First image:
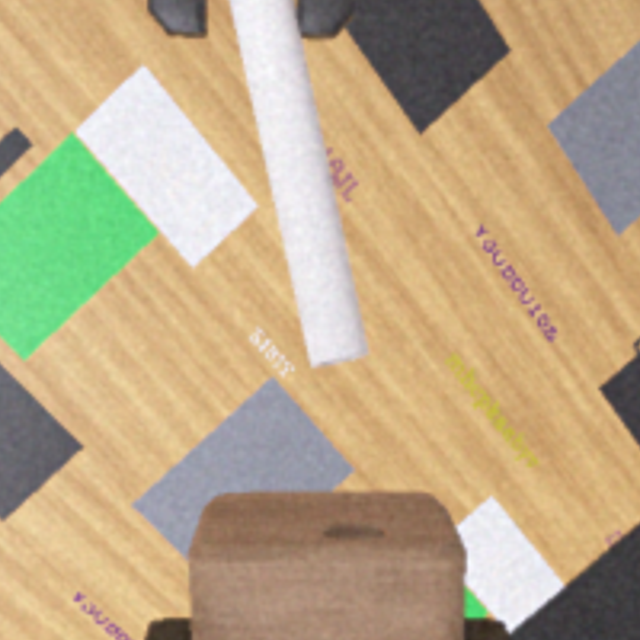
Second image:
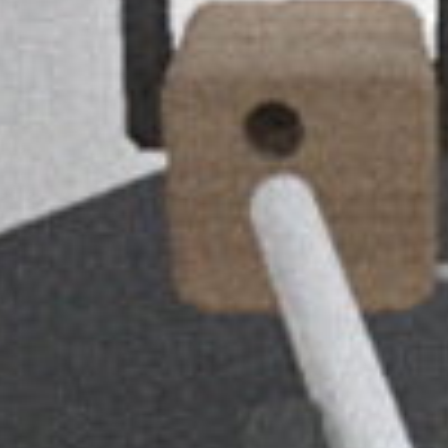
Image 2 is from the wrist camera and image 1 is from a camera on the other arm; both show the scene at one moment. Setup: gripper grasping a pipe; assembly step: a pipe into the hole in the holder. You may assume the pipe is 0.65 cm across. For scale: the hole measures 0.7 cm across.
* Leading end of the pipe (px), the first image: (340, 360)
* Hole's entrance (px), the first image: (353, 531)
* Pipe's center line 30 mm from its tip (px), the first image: (277, 74)
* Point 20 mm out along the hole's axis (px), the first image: (354, 348)
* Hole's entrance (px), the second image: (273, 132)
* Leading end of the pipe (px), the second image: (281, 204)
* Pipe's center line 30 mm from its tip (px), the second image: (344, 380)
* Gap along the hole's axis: 18.6 mm
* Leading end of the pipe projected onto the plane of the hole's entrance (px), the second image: (286, 146)
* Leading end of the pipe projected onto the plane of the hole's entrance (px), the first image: (340, 527)
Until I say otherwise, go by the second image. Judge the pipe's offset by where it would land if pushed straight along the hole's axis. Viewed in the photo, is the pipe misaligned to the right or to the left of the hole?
Right
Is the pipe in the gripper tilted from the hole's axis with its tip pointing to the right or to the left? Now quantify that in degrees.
Left, 14°
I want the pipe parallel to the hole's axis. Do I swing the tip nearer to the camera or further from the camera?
Further
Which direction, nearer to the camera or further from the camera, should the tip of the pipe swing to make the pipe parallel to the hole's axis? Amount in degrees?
Further, 10°
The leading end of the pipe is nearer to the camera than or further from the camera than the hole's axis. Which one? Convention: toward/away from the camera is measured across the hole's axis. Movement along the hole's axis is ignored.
Further
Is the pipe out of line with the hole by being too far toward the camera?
No
